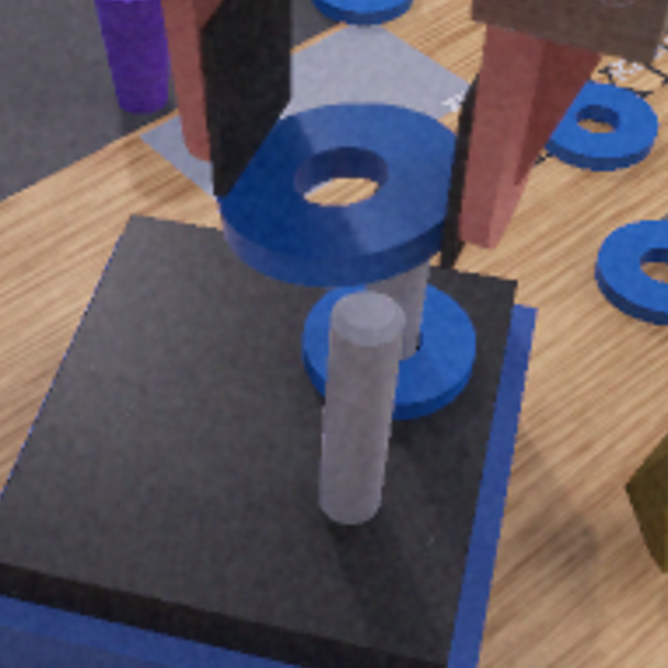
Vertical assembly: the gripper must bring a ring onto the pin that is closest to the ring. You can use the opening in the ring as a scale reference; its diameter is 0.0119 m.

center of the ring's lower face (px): [344, 206]
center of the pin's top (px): [368, 310]
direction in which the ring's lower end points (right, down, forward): [0.16, 0.66, 0.74]
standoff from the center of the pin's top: 19.5 mm
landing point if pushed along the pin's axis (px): [336, 311]

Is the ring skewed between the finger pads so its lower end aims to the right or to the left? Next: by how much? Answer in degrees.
9° right

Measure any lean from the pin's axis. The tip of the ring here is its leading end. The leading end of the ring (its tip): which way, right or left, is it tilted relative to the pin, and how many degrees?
Right, 8°

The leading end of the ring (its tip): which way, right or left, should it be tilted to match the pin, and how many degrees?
Left, 8°

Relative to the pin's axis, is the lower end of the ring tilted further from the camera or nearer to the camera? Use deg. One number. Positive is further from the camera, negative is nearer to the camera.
-4

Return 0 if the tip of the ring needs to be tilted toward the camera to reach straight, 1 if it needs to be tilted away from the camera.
1
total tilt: 9°
